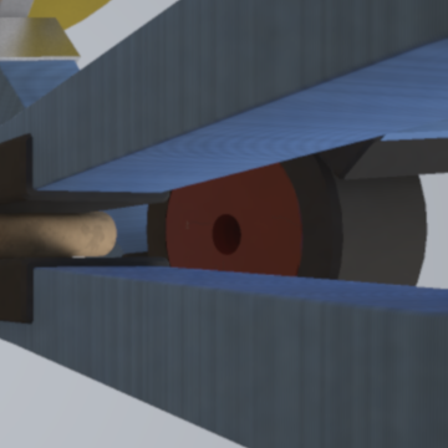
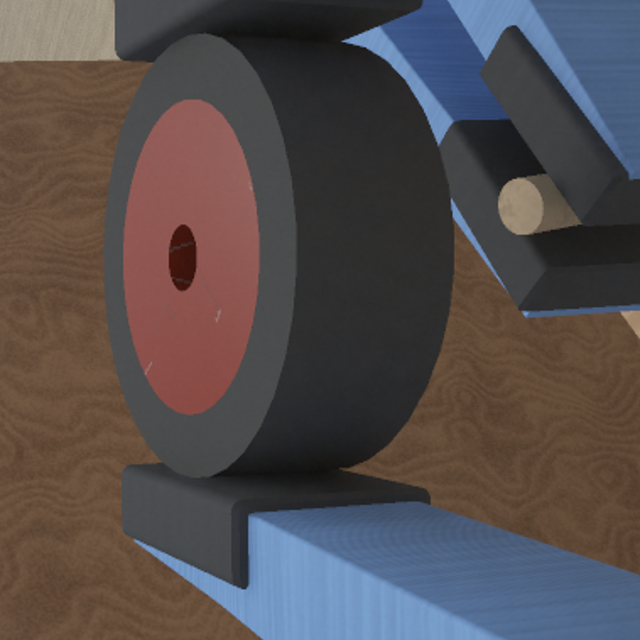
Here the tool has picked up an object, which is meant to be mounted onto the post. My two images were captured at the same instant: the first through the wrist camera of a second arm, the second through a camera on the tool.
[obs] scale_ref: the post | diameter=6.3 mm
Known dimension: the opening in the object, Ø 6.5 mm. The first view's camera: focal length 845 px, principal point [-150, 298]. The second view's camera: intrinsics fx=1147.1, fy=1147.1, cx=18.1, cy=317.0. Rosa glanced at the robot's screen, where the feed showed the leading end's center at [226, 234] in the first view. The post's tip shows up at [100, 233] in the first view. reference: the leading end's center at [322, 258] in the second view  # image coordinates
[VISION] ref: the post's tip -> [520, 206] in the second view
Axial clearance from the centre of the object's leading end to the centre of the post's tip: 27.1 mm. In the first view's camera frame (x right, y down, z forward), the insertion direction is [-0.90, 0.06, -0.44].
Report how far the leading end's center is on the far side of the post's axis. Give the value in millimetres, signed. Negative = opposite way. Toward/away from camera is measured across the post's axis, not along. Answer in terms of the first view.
+1.4
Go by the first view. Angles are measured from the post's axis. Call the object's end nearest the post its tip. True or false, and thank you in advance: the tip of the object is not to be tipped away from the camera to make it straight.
True
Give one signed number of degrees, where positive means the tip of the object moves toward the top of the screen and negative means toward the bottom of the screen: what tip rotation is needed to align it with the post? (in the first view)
2
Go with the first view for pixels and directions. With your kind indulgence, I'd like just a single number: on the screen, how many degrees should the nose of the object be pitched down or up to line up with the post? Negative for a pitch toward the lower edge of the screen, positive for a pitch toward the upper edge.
+2°
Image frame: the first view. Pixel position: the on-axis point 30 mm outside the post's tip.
[246, 229]
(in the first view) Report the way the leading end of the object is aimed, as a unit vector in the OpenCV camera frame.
[-0.96, 0.09, -0.28]
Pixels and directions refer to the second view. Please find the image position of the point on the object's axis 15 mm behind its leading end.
[186, 257]
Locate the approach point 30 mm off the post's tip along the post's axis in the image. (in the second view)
[294, 247]
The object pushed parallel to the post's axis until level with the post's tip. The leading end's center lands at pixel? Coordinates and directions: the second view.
[524, 220]
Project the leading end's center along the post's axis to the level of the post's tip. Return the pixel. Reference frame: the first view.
[93, 239]
